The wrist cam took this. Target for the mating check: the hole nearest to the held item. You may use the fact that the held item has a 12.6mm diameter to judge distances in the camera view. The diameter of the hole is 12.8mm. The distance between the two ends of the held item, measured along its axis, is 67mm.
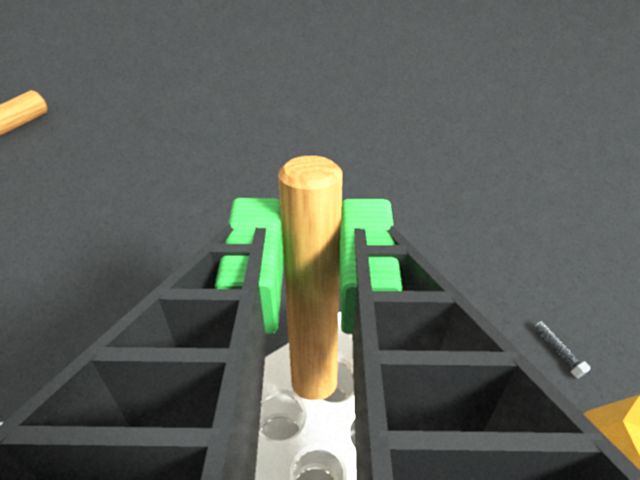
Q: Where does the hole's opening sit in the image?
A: (333, 379)

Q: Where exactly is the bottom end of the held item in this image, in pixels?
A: (314, 383)

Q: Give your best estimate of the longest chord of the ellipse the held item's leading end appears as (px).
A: 37

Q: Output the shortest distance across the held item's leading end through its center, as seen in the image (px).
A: 30

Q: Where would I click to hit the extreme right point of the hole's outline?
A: (355, 383)

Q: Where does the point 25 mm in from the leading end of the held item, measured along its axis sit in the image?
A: (312, 319)

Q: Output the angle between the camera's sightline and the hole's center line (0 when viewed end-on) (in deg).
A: 24

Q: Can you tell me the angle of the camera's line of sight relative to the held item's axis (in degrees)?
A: 37

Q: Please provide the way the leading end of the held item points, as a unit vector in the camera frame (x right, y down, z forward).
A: [0.00, 0.80, 0.59]

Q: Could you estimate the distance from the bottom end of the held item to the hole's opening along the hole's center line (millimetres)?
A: 2.6

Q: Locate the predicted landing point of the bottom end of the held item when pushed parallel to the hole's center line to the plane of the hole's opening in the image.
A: (313, 387)

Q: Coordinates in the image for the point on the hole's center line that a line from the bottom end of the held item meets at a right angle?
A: (333, 375)

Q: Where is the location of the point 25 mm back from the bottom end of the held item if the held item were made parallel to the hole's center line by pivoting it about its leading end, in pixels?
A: (318, 340)

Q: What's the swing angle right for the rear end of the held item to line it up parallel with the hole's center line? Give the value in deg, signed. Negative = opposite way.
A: 5

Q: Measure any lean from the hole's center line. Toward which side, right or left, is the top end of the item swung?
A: left

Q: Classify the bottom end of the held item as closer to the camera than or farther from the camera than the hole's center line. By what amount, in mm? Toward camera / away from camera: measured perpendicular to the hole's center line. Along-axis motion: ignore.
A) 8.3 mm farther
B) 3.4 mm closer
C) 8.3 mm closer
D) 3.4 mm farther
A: B

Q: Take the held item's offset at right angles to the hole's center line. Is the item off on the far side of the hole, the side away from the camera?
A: No

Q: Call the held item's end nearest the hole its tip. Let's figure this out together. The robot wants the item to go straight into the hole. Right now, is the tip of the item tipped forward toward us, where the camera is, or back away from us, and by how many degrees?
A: Forward toward us, 13 degrees.

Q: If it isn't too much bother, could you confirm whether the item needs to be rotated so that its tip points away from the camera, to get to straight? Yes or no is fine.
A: Yes

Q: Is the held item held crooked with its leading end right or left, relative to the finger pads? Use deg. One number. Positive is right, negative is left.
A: 0

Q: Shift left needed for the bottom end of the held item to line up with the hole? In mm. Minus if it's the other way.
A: -5.1

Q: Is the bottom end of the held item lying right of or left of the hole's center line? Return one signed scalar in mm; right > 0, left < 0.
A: -5.1
